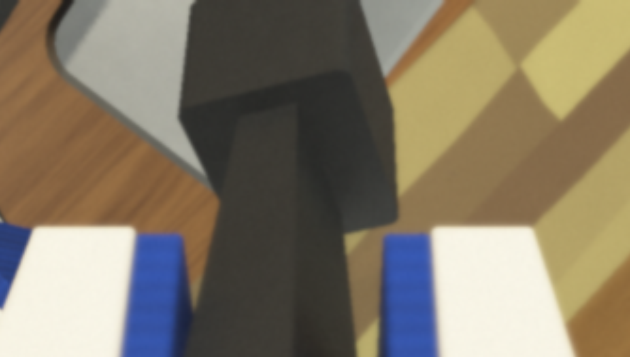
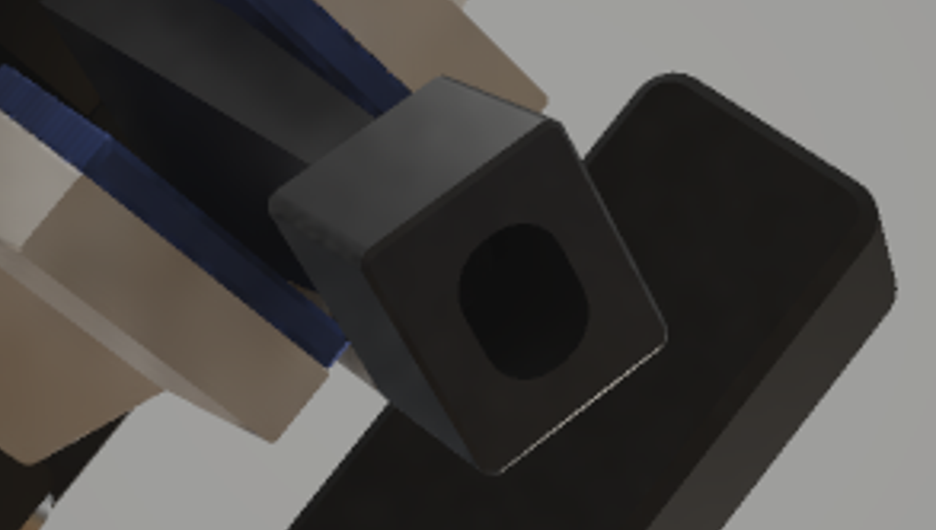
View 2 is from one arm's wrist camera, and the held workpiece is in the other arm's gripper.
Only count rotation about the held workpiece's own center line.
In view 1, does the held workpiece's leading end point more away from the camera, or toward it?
away
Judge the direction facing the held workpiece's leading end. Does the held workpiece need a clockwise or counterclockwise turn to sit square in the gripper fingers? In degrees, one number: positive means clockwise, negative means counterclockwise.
-17
